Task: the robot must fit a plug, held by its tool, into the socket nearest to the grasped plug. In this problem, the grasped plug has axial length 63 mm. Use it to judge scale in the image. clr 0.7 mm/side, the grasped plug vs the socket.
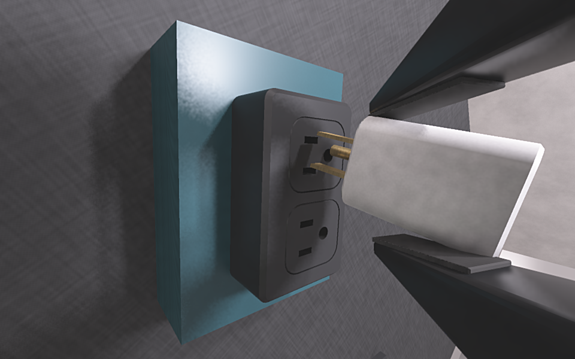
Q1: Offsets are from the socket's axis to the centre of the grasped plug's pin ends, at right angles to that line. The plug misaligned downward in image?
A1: No
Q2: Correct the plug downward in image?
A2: Yes
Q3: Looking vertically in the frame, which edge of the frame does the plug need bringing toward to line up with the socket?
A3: The bottom edge
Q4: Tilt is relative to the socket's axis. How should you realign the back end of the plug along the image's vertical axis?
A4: Tilt it up
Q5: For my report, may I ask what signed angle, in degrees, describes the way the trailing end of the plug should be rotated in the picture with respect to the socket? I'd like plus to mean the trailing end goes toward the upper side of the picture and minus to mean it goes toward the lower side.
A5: +10°
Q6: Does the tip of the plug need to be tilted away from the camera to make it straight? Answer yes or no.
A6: yes
